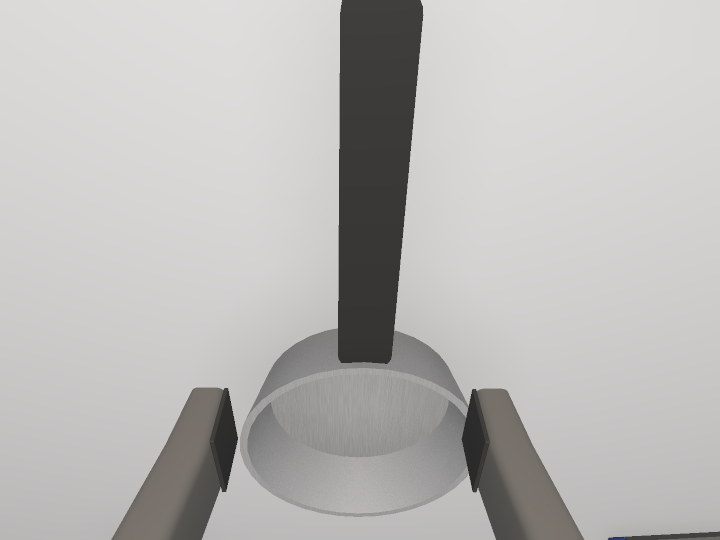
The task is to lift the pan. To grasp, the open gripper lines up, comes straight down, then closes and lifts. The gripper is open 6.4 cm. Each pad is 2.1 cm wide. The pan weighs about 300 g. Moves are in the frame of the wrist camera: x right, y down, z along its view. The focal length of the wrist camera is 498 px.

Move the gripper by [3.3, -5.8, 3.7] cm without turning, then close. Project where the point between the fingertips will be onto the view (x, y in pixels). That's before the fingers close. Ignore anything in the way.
[446, 216]

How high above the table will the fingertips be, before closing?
2.3 cm

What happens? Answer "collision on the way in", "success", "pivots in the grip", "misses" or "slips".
collision on the way in

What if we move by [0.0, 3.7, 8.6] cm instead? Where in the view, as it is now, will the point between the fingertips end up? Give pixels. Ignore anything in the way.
[354, 441]

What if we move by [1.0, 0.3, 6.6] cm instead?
[378, 373]

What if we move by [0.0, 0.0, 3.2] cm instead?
[352, 386]

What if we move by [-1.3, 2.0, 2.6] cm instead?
[312, 452]

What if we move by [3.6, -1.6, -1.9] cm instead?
[499, 367]

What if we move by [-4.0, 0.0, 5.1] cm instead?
[248, 375]

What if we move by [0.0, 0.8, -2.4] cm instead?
[348, 481]

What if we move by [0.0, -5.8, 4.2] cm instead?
[352, 218]
